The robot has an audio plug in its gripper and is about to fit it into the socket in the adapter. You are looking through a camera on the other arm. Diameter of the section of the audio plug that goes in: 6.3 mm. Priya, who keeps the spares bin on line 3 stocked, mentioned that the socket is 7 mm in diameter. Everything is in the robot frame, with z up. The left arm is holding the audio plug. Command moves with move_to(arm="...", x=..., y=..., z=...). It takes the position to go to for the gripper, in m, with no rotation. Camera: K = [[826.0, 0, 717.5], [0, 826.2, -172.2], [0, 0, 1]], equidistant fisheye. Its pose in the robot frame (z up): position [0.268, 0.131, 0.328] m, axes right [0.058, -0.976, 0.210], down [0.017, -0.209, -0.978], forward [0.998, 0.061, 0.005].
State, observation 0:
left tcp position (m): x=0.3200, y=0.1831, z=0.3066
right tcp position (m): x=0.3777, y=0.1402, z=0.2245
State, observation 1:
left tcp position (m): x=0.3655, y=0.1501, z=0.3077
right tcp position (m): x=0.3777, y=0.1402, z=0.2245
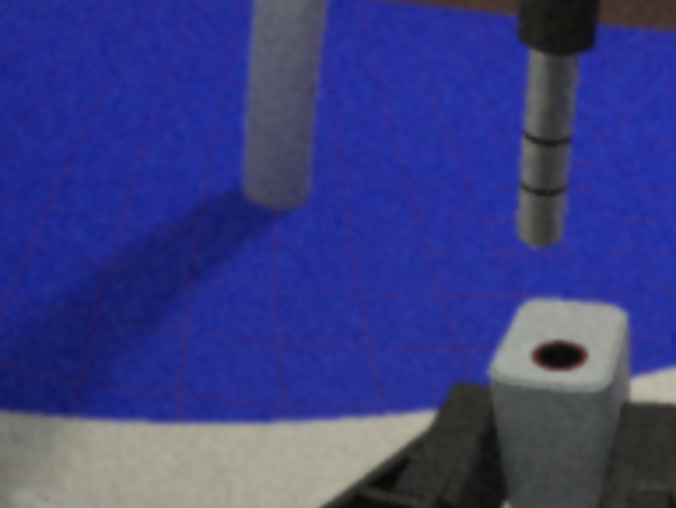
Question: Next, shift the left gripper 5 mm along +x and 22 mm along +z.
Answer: move_to(arm="left", x=0.3705, y=0.1501, z=0.3297)
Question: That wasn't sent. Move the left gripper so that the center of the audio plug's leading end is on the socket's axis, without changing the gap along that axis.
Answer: move_to(arm="left", x=0.3706, y=0.1497, z=0.3077)
